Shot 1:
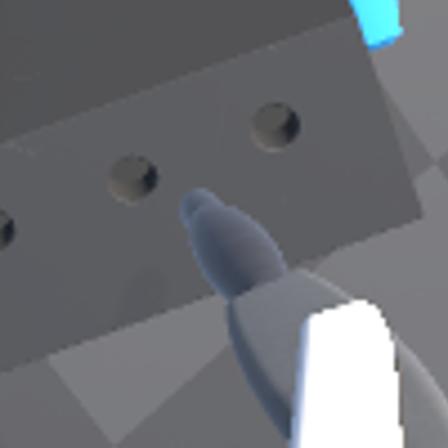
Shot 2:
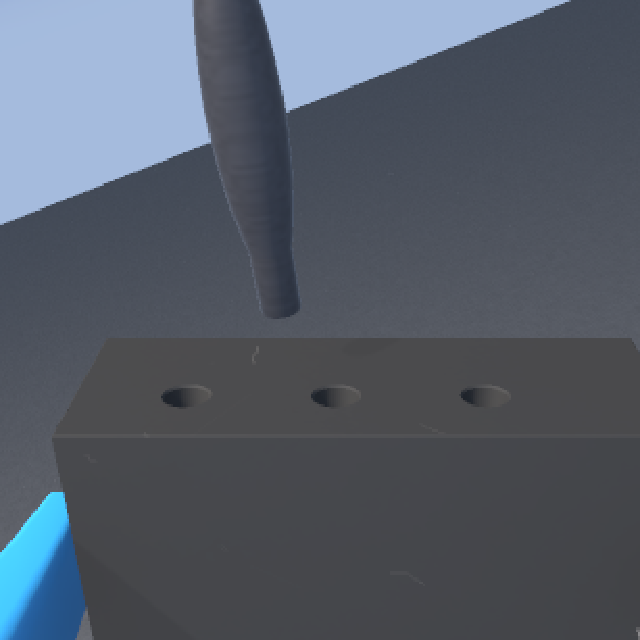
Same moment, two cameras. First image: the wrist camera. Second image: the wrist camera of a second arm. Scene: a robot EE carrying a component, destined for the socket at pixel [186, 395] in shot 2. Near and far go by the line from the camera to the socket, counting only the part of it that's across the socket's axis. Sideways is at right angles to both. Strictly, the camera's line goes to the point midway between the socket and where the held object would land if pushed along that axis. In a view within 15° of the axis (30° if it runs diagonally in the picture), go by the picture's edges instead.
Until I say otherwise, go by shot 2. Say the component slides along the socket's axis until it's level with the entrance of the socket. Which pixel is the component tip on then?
x=285, y=387
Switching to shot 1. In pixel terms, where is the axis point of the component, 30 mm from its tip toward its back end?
x=278, y=308
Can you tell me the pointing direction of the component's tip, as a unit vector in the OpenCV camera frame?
[-0.20, -0.14, 0.97]
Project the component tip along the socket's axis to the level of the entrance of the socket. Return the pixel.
x=187, y=177
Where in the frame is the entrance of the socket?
x=275, y=127
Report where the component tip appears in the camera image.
x=198, y=208
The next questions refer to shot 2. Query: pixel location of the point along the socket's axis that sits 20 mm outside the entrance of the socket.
x=159, y=163
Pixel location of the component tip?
x=281, y=309
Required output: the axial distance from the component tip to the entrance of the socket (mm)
7.5 mm
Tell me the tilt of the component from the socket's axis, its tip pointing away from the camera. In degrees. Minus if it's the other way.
4
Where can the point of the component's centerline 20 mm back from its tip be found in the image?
x=236, y=62
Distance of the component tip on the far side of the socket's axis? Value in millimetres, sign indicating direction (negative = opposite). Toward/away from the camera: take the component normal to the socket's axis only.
0.2
